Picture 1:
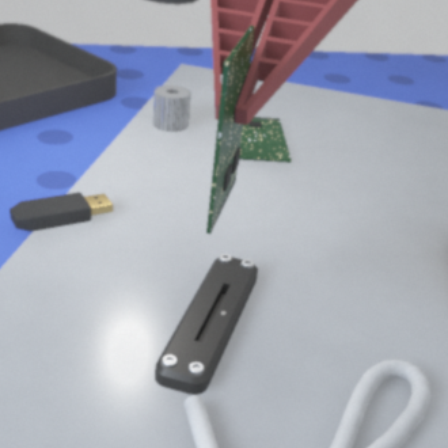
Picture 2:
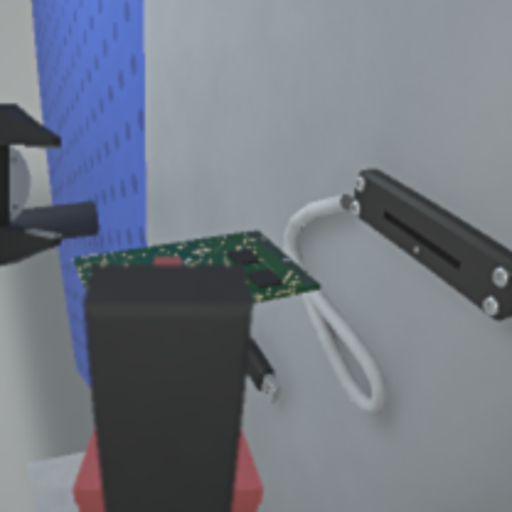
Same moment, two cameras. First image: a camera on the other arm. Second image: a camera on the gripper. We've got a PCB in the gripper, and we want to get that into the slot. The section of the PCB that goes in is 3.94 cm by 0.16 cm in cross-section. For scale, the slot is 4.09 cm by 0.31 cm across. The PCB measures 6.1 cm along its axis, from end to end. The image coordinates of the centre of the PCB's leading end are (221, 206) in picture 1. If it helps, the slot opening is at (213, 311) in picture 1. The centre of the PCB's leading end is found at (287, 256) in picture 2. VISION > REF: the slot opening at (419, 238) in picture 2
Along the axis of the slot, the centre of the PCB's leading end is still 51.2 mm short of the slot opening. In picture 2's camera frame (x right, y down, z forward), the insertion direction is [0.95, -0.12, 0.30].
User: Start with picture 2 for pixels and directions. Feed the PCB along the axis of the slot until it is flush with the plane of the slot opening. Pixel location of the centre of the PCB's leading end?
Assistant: (412, 232)

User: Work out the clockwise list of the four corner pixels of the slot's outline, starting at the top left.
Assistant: (384, 209), (461, 262), (458, 270), (383, 217)

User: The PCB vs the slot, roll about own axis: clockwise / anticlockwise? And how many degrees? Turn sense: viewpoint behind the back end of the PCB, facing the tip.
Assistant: 3° anticlockwise

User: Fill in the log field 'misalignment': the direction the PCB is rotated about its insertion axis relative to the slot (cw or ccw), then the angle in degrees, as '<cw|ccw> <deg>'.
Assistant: ccw 3

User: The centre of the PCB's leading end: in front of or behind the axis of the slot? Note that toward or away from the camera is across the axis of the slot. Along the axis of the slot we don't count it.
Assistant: behind

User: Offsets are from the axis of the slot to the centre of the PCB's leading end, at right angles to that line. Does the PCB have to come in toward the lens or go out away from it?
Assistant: in

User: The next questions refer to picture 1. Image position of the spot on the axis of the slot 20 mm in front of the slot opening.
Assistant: (217, 270)

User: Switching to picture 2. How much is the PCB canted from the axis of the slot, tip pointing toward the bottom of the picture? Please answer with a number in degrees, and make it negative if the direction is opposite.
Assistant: 0

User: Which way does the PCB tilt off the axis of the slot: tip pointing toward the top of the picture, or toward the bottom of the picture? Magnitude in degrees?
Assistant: 0°

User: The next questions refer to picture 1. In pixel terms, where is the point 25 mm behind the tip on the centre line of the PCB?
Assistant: (228, 144)

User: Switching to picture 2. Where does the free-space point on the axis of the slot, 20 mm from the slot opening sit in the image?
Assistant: (375, 247)

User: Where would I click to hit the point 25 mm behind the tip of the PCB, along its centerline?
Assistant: (210, 270)

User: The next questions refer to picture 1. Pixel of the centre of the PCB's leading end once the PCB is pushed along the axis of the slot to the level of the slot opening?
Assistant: (210, 316)

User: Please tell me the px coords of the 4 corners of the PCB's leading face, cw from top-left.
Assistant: (231, 181), (235, 182), (210, 234), (206, 233)
